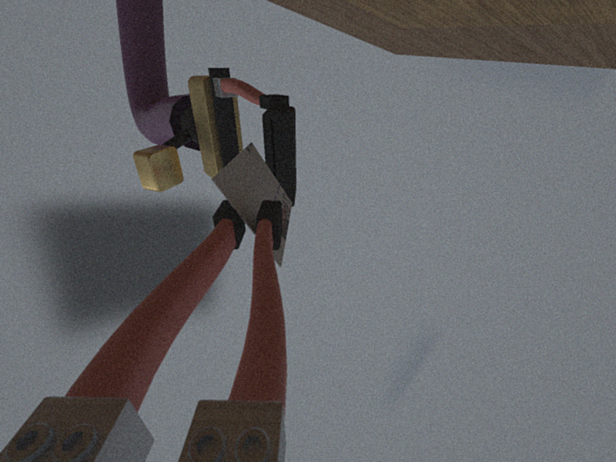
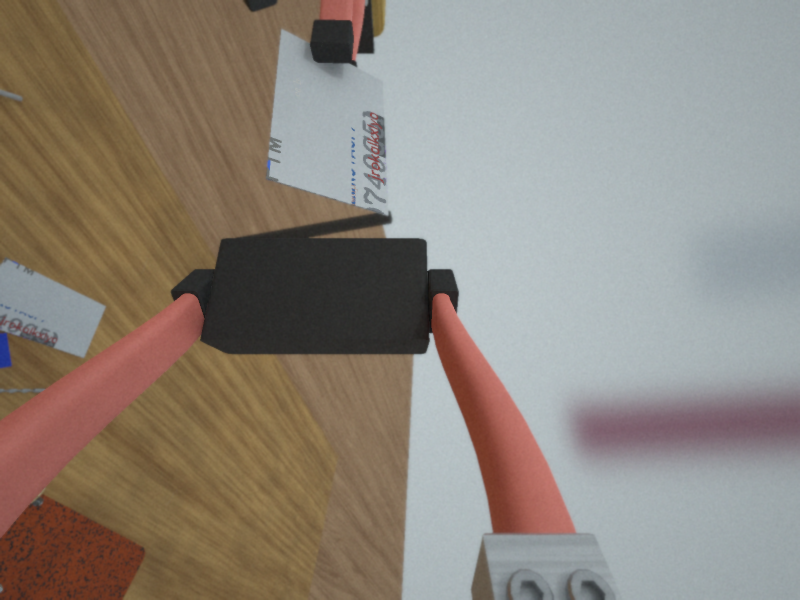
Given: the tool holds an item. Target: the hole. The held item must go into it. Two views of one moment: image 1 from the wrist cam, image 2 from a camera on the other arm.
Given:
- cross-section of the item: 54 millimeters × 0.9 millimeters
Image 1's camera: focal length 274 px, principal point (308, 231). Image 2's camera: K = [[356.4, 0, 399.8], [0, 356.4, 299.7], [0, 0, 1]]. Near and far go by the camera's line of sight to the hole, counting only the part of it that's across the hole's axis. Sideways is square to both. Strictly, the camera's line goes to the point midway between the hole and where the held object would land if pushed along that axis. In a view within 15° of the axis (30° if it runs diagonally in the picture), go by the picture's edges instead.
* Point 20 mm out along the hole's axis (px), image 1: (270, 163)

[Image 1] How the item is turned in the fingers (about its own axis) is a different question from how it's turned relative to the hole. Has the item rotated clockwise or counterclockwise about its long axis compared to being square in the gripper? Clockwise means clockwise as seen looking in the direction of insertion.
Counterclockwise
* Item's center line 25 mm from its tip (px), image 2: (333, 152)
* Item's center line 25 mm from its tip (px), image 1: (267, 185)
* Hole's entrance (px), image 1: (273, 155)

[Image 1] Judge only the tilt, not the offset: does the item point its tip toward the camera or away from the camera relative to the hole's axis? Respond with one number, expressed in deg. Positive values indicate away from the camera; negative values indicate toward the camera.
2

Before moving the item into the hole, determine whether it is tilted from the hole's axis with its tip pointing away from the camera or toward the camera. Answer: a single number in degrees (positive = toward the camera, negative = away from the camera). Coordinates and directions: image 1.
-2
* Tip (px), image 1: (272, 174)
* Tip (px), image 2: (332, 199)
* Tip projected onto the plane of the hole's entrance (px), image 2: (328, 249)
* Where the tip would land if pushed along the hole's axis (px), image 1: (276, 164)
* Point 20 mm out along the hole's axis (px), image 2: (313, 205)
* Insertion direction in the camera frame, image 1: [0.01, -0.51, 0.86]
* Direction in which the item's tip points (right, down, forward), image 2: [0.05, 0.94, -0.35]
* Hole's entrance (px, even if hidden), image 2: (309, 247)

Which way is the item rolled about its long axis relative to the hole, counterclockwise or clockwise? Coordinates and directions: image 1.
Counterclockwise

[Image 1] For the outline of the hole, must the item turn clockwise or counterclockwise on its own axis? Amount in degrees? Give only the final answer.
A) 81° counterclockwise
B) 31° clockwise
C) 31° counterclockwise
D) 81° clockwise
B

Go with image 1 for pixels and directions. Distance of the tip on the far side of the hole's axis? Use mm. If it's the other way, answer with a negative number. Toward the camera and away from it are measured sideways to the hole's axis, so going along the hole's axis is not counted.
6

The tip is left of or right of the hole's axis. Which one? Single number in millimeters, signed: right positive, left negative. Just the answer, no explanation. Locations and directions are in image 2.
7

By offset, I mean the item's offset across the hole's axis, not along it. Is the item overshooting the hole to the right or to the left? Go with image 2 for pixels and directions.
right
